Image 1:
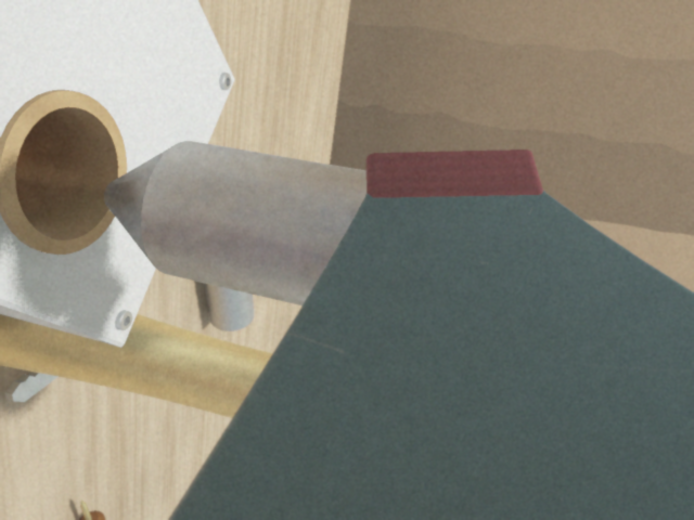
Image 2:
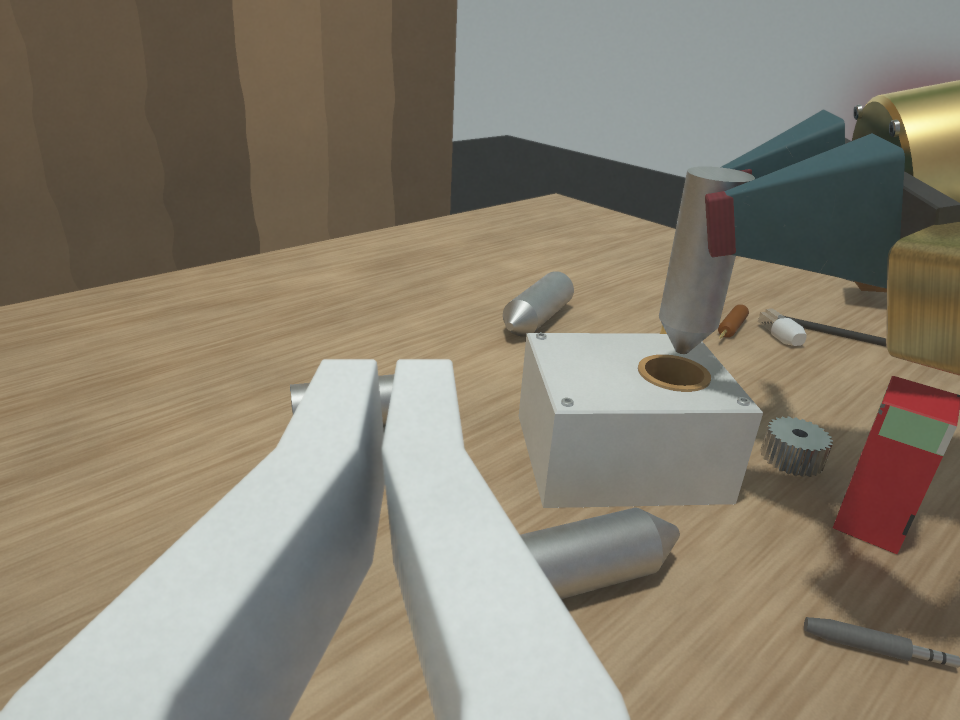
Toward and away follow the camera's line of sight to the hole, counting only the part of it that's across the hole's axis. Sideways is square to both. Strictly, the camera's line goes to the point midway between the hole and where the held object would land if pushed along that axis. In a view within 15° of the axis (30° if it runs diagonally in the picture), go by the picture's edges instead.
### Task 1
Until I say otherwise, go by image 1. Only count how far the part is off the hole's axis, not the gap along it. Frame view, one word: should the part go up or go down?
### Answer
up
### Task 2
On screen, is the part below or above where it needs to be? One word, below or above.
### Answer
below
